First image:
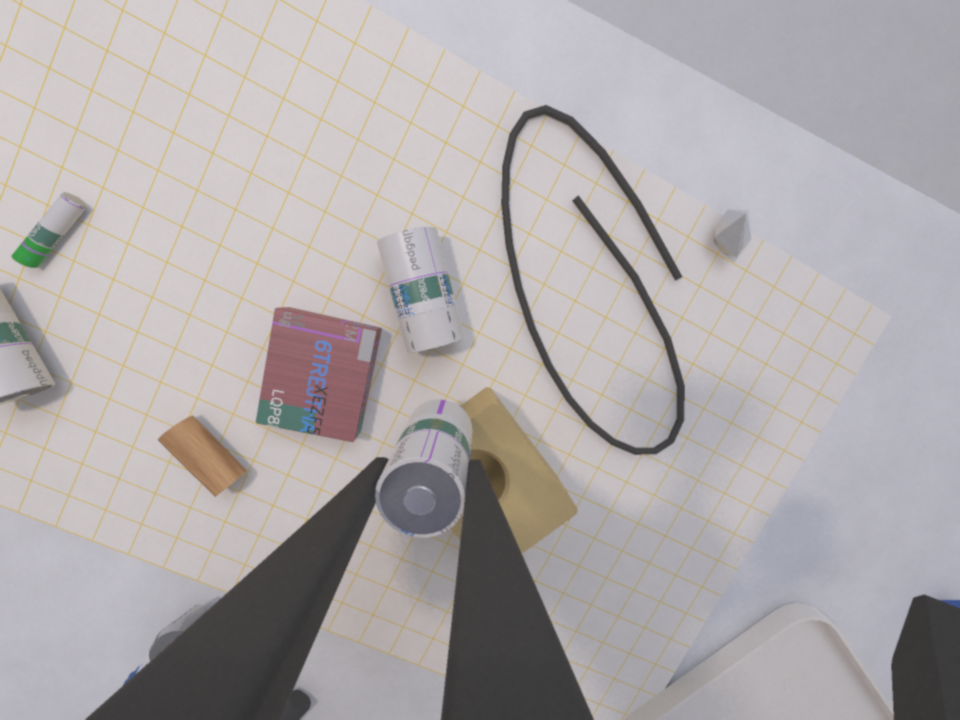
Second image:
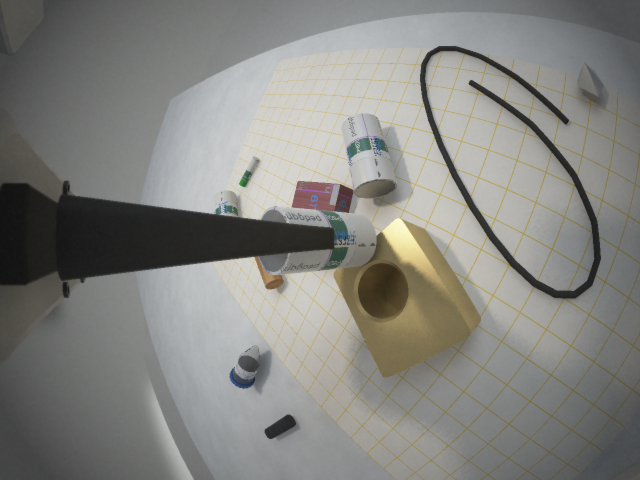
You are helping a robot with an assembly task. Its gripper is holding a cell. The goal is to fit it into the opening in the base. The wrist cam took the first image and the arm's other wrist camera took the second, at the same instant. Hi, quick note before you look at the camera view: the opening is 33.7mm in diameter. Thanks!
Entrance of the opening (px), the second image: [379, 291]
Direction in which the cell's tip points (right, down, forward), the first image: [0.02, -0.25, 0.97]
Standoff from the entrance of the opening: 2.3 mm
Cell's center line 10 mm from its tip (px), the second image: [344, 240]
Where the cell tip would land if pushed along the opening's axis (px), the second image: [357, 240]
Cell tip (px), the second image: [355, 240]
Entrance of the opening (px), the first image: [474, 483]
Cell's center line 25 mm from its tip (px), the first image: [433, 452]
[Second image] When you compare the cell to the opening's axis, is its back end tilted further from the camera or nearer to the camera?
Further
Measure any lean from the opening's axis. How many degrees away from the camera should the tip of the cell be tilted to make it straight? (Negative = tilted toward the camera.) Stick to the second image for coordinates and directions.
5.4°
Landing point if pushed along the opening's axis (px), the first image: [440, 428]
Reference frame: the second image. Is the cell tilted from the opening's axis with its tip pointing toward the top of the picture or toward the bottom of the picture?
Up
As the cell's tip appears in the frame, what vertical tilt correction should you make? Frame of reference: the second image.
Tip tilted down
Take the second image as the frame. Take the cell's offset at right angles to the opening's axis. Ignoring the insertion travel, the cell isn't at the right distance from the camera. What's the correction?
Bring it closer to the camera.
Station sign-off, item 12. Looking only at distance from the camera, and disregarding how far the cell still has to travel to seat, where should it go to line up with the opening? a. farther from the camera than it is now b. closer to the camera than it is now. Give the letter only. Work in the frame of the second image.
b
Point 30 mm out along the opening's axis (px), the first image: [478, 512]
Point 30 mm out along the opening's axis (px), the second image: [349, 294]
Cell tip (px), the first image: [439, 429]
